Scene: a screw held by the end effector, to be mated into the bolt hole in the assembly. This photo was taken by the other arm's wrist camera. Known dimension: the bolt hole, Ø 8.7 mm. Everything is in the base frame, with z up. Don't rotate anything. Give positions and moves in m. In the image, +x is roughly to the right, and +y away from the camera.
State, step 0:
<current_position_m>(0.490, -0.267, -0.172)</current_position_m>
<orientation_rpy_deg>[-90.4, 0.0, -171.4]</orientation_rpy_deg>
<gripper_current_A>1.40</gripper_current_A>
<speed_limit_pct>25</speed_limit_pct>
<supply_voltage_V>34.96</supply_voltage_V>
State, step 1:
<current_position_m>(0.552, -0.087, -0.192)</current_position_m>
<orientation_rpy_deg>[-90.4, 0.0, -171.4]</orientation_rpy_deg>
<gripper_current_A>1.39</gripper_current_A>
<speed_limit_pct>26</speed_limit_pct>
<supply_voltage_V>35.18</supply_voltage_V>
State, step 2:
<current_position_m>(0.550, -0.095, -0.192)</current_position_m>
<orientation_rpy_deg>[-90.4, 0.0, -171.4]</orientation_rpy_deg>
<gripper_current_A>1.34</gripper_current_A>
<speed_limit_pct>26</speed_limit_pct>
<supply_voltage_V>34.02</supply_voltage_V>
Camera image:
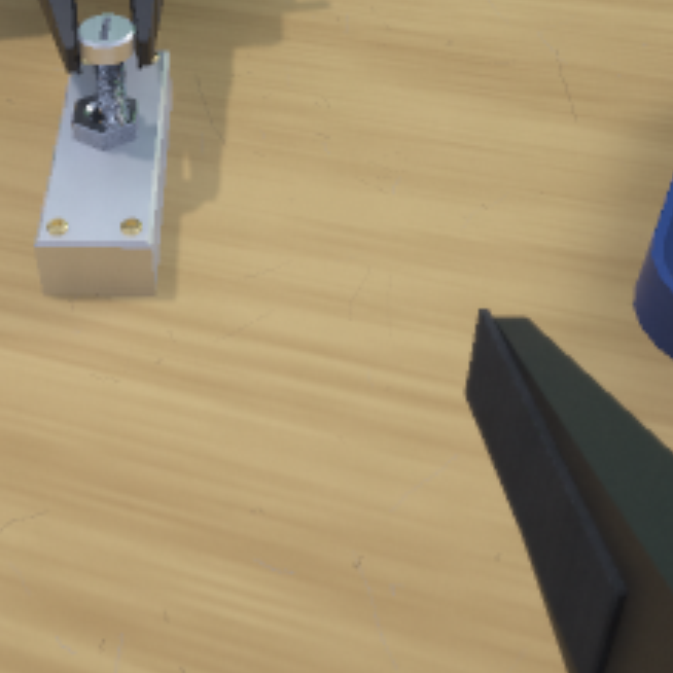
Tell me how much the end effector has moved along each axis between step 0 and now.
(0.060, 0.172, -0.020)
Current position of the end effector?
(0.550, -0.095, -0.192)
